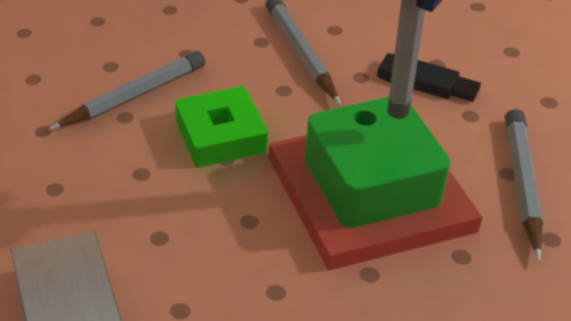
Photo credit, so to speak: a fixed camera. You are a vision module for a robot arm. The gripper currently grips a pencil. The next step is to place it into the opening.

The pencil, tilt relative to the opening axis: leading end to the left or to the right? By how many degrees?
Right, 1°
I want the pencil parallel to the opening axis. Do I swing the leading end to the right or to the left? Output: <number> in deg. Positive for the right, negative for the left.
-1
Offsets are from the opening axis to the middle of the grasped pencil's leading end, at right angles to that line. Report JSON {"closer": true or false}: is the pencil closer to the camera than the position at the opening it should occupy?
{"closer": true}
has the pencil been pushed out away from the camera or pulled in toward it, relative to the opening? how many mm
pulled in toward the camera, 8.4 mm
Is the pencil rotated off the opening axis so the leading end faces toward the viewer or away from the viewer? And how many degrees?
Away, 6°
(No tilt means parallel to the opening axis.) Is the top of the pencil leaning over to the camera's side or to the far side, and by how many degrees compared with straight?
To the camera's side, 6 degrees.
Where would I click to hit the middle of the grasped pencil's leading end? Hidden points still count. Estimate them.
(398, 112)
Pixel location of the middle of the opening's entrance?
(365, 118)
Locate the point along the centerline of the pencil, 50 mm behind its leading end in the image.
(410, 27)
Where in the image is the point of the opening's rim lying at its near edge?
(363, 125)
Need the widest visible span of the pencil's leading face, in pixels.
18 px
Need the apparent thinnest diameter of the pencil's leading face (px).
13 px
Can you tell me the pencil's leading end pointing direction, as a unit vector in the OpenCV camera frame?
[0.09, 0.63, 0.77]
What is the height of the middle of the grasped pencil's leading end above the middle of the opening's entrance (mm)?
13.4 mm
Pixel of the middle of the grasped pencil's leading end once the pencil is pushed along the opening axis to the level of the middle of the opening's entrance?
(394, 134)
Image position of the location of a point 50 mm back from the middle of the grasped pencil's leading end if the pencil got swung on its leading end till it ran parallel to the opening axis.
(414, 20)
